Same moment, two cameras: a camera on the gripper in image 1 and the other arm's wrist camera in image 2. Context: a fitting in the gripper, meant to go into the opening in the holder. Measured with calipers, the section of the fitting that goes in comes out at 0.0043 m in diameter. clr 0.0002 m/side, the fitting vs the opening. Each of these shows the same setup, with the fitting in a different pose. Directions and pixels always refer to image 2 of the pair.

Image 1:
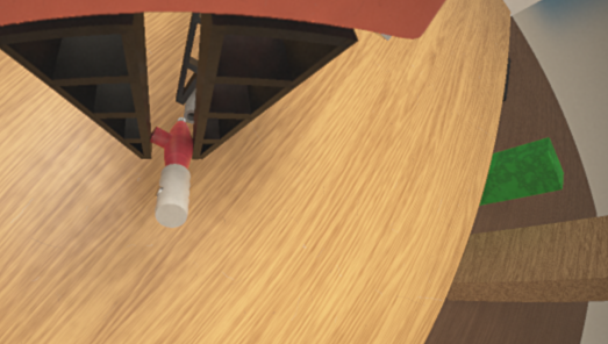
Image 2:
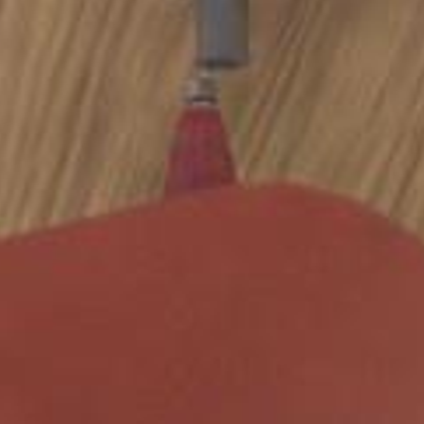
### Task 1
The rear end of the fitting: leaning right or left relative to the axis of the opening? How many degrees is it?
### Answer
1° left
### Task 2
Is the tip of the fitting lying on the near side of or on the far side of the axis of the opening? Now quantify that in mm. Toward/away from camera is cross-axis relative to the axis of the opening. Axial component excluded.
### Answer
4.0 mm to the far side
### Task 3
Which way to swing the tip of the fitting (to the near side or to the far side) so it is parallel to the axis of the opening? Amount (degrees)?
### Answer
4° to the near side
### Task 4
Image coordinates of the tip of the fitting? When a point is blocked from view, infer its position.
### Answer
(201, 82)

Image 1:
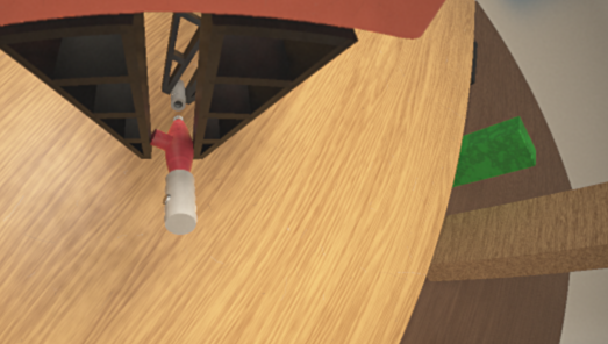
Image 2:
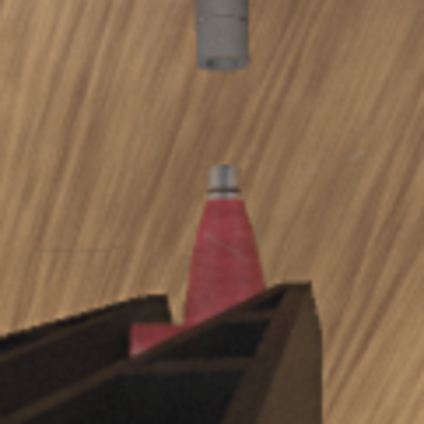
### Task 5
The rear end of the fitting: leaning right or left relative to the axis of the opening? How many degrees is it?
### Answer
0°
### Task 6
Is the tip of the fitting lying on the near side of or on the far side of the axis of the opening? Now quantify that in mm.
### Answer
0.0 mm
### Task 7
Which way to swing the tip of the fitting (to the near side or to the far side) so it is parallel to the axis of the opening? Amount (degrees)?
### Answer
0°
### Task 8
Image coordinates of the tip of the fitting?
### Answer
(224, 168)

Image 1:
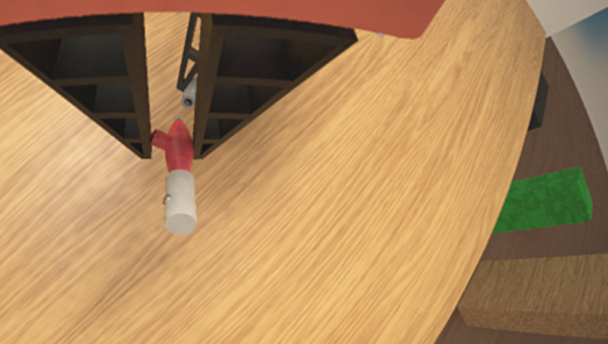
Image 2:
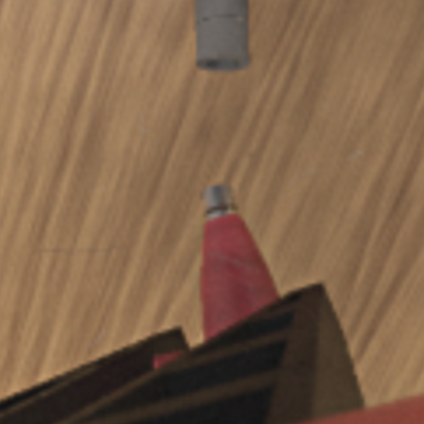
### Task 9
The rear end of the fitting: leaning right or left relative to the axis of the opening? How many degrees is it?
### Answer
10° right
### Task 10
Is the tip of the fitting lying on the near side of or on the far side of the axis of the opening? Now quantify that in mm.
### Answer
1.0 mm to the far side
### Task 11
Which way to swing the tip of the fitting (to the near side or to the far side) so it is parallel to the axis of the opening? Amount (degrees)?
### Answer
6° to the near side
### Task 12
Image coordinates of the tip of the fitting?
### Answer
(216, 189)

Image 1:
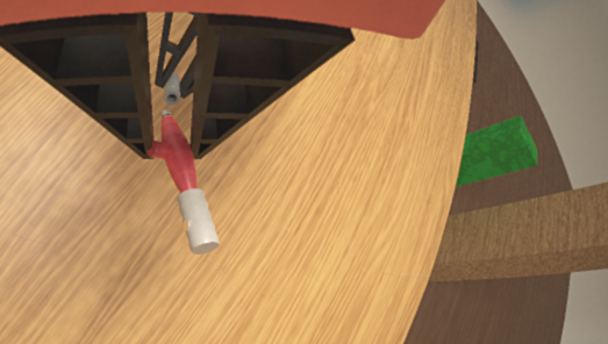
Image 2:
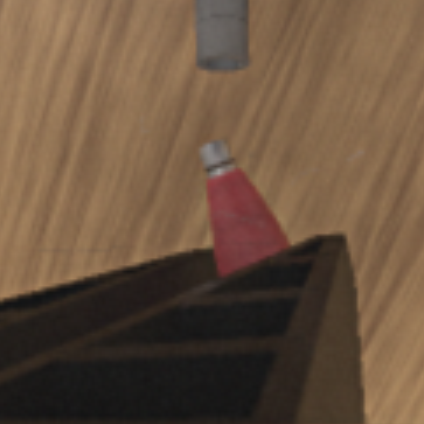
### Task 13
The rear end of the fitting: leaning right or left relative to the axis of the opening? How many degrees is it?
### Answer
20° right
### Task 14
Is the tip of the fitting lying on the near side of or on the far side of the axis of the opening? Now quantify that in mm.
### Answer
3.3 mm to the far side
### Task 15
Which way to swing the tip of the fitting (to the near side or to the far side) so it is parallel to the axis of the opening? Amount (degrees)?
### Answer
9° to the far side
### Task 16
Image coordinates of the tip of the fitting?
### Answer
(212, 143)

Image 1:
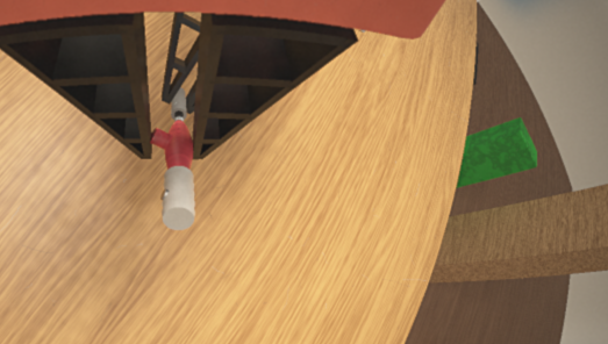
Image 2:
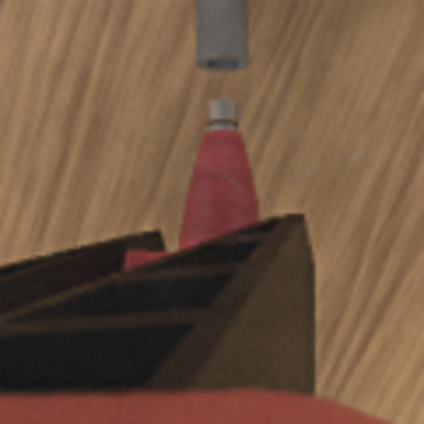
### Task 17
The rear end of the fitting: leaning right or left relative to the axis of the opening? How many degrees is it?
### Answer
2° left
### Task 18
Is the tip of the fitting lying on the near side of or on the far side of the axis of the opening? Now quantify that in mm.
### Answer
0.1 mm to the near side
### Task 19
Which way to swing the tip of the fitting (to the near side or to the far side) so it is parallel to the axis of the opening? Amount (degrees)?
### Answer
2° to the near side
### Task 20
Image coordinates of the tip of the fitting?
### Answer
(223, 103)

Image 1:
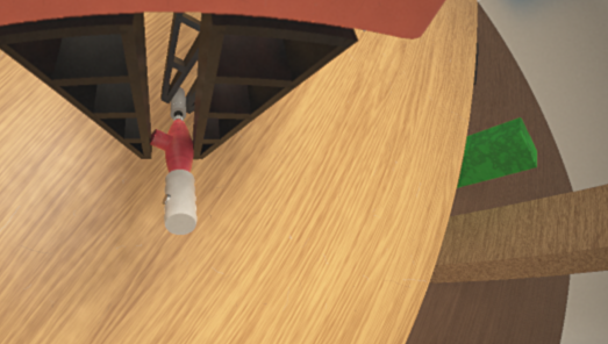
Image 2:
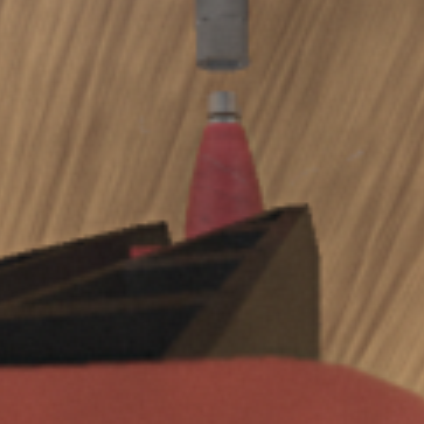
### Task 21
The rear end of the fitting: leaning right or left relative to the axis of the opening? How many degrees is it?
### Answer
0°
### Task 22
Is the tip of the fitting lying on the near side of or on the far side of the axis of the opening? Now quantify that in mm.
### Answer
0.0 mm
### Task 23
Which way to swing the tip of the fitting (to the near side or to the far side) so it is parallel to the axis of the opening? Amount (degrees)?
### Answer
0°
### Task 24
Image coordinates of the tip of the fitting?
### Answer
(223, 95)
